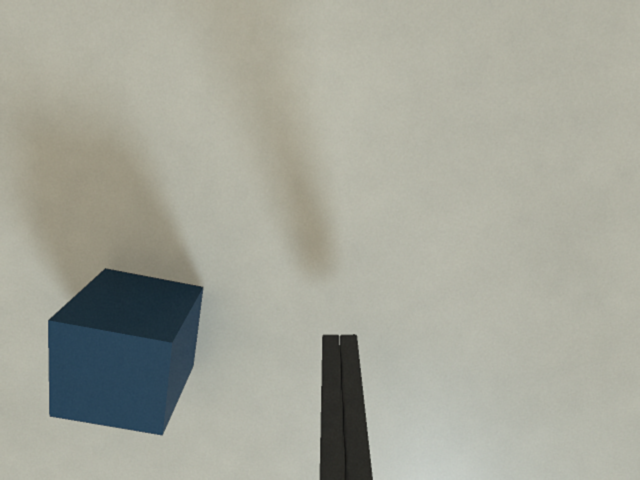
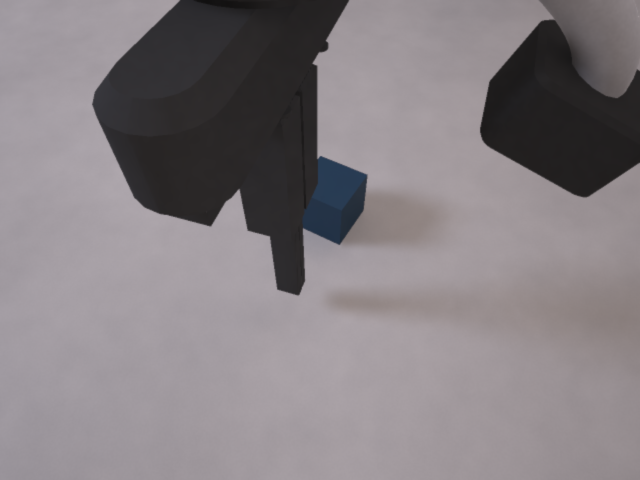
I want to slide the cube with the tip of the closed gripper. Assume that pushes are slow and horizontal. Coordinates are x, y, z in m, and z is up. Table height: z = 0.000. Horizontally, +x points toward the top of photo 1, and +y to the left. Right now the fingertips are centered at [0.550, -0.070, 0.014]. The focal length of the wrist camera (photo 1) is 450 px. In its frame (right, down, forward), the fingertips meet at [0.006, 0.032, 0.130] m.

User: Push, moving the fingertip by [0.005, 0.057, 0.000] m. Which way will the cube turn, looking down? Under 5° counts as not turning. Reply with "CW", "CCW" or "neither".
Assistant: CCW

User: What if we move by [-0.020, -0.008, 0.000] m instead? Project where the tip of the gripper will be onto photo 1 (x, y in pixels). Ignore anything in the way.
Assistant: [365, 404]
